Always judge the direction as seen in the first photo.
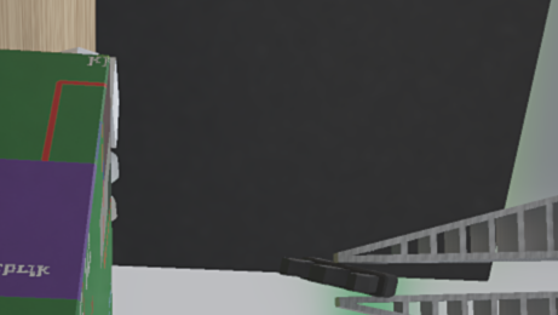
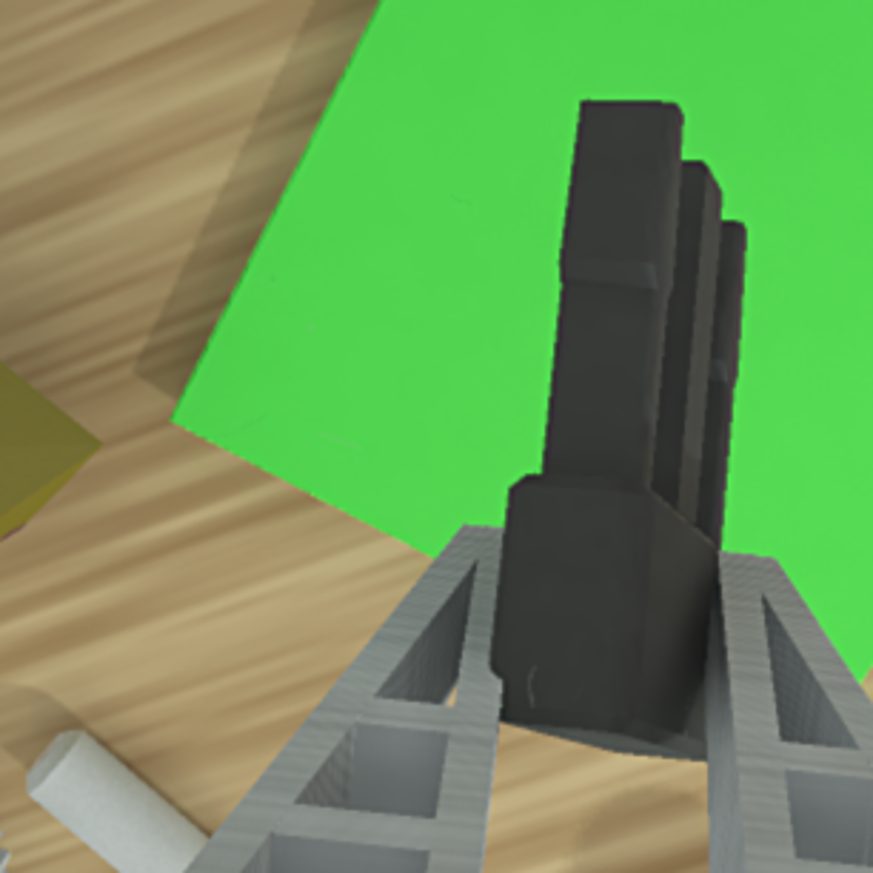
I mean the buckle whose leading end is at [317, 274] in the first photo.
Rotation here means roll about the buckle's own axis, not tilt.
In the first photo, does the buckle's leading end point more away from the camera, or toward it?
Toward
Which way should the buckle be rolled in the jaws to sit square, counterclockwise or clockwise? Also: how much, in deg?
Counterclockwise, 15 degrees
